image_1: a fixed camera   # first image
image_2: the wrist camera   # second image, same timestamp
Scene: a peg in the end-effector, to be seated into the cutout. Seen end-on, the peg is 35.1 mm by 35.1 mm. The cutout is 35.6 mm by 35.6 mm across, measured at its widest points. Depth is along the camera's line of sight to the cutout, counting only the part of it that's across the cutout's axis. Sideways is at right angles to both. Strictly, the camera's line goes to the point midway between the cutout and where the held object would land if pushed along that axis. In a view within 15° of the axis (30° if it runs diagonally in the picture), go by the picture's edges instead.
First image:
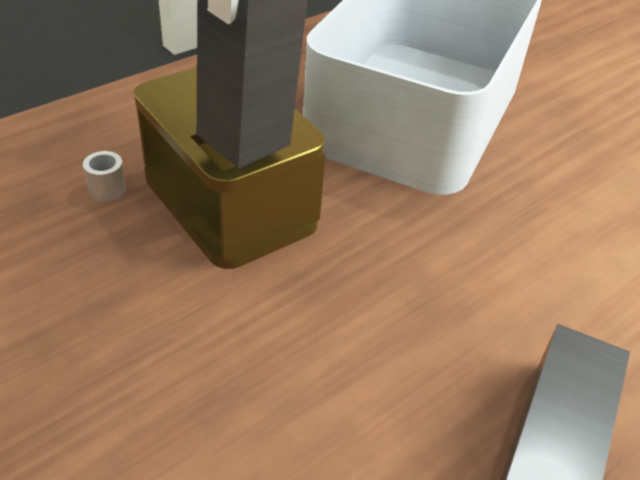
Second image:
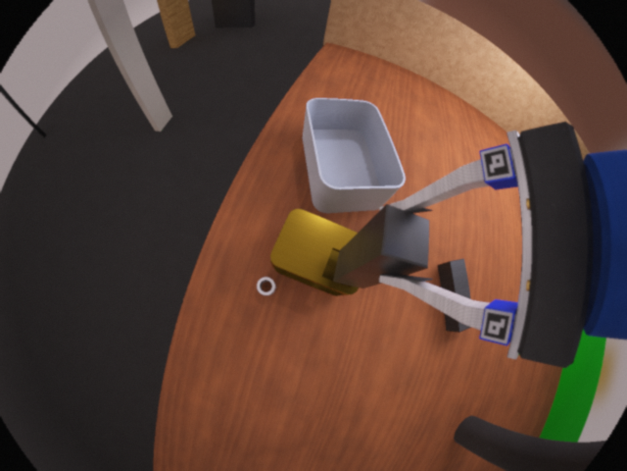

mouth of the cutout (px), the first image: (234, 143)
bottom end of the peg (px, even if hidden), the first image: (243, 141)
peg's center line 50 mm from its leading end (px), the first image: (248, 56)
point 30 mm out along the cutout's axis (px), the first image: (233, 95)
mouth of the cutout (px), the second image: (341, 267)
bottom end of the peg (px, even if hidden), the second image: (351, 269)
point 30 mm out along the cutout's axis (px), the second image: (349, 263)
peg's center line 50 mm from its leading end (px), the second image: (369, 259)
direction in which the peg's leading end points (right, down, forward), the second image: [-0.15, 0.29, 0.94]
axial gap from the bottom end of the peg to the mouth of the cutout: 7 mm
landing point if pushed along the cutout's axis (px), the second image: (349, 270)
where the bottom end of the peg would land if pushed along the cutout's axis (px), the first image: (243, 152)
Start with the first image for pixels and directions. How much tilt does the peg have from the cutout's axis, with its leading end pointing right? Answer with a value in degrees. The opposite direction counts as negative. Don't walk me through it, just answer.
-3.6
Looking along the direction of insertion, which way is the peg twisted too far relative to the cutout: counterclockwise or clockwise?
counterclockwise
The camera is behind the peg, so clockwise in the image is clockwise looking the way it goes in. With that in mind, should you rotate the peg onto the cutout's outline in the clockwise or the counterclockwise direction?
Rotate it in the clockwise direction.
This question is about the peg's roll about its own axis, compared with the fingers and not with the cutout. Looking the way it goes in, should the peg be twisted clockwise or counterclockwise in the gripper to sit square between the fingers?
It should be twisted counterclockwise in the gripper.
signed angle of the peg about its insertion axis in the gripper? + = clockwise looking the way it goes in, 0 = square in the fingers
+15.9°
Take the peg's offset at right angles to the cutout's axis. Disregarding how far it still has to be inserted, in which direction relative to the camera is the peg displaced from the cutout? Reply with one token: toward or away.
toward
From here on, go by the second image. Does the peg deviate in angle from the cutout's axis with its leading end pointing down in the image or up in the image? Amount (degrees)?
down, 1.0°
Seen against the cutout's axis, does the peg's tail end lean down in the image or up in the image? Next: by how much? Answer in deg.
up, 1.0°
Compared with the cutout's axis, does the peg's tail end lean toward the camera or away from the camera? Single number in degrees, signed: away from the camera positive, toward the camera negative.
3.5
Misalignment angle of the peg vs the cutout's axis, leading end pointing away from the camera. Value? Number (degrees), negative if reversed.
-3.5
